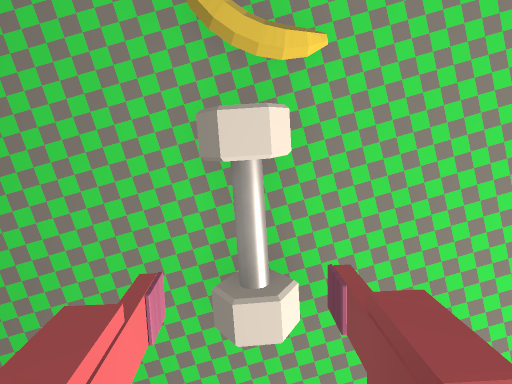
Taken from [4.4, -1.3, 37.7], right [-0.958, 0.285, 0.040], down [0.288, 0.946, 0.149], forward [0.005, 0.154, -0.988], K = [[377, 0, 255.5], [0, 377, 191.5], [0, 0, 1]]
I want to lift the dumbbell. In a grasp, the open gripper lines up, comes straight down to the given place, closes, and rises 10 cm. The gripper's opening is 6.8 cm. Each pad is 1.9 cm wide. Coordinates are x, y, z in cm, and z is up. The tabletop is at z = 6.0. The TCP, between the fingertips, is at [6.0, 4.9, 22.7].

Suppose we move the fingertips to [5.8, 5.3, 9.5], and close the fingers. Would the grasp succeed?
No.
